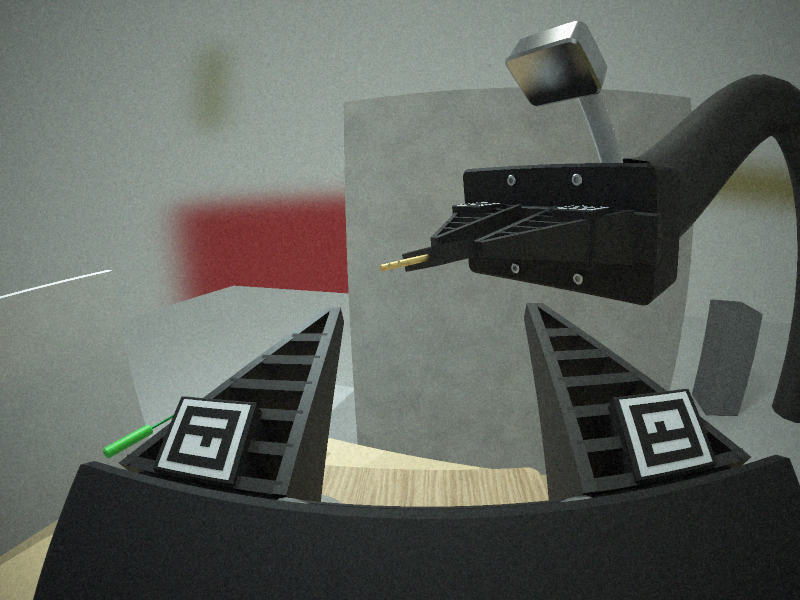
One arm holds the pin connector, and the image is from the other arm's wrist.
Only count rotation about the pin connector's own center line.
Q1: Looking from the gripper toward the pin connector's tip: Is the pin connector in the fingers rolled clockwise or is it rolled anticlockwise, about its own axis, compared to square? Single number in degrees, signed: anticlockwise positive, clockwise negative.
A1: -14
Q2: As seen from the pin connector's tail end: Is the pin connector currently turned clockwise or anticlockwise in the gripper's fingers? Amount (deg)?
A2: clockwise, 14 degrees
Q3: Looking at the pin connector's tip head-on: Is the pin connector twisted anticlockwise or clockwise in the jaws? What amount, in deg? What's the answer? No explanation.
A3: anticlockwise, 14 degrees
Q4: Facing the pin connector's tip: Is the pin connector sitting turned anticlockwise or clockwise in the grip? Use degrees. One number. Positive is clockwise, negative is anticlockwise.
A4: -14
